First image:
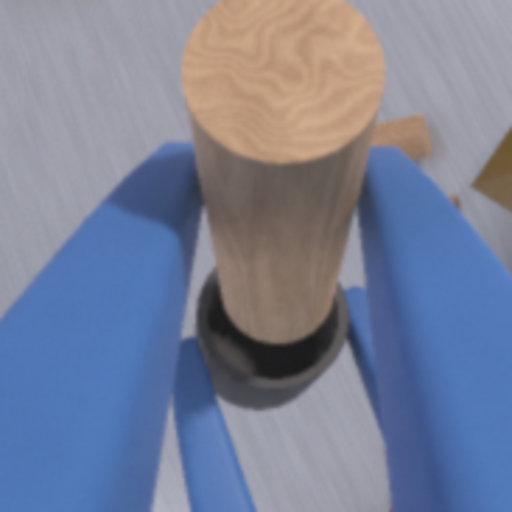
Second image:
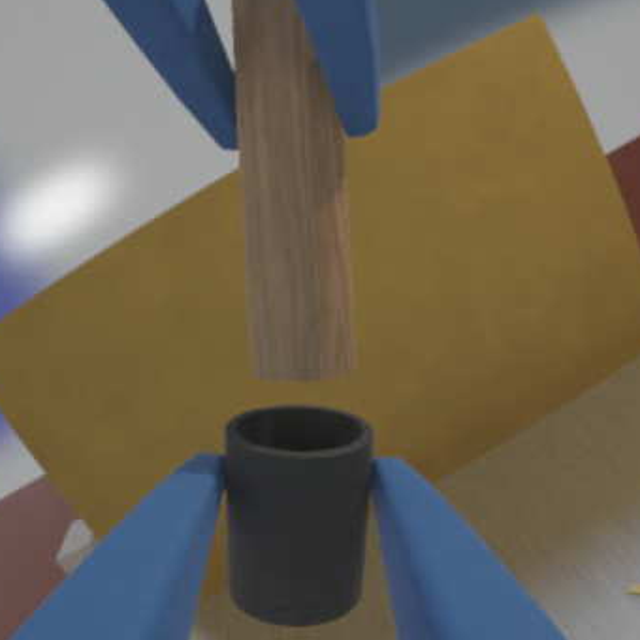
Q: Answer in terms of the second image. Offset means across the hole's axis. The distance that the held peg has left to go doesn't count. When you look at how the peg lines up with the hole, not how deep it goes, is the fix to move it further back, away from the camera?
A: No
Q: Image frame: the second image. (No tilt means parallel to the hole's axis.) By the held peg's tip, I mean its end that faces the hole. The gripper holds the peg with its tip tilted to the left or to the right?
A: The tip is tilted to the right.
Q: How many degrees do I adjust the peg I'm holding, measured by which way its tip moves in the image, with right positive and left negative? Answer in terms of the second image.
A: -4°
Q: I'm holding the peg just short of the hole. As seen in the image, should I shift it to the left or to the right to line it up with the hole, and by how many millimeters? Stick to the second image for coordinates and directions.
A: To the left, 0.7 mm
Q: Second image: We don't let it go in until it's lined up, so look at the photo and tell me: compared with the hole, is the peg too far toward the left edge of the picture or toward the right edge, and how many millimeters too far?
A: Toward the right edge, 0.7 mm
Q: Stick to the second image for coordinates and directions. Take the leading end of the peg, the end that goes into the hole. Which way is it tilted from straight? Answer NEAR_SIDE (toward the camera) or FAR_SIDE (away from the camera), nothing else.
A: NEAR_SIDE
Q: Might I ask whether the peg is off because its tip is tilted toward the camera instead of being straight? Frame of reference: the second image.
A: Yes
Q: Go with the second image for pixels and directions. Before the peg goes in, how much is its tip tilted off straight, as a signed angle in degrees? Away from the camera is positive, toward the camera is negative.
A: -3°
